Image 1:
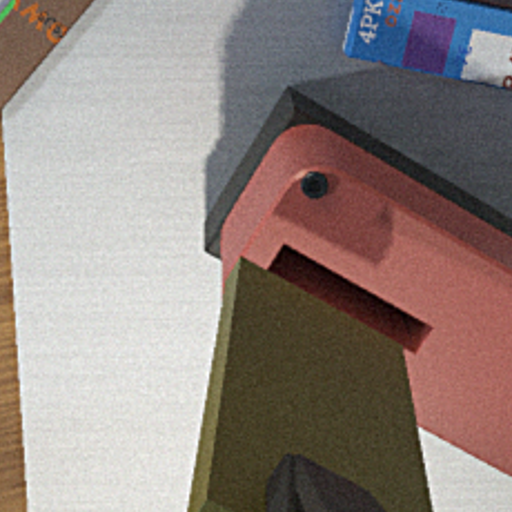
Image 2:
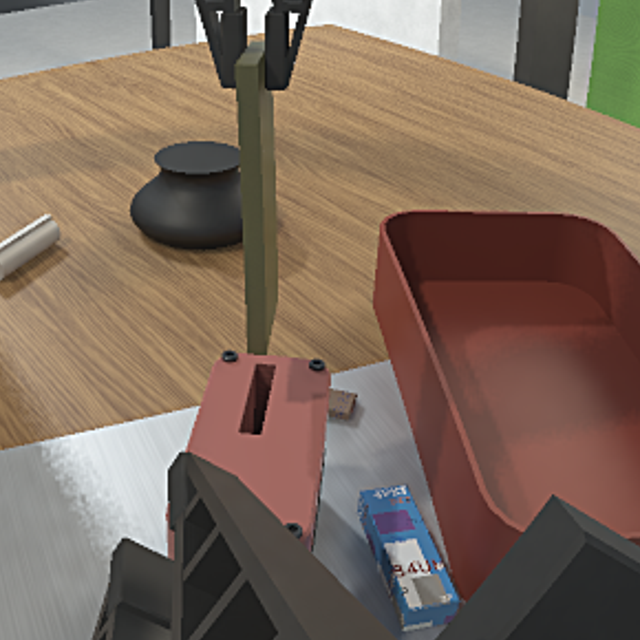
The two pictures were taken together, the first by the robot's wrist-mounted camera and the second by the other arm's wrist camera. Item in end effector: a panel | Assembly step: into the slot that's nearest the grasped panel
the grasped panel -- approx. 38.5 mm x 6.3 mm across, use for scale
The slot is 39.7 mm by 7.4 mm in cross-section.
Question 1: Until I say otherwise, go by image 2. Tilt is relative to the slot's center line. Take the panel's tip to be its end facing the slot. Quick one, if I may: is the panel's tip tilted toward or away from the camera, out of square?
Toward

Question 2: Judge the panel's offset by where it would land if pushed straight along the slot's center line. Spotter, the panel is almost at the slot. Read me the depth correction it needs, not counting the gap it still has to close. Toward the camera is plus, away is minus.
+11.3 mm

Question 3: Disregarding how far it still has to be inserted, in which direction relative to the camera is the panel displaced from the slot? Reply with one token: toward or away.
away

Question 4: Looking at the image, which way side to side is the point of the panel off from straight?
Right

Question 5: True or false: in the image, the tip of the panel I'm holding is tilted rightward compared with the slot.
True

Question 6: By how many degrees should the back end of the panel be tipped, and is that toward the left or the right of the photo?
3°, toward the right.

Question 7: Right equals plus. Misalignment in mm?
1.0 mm
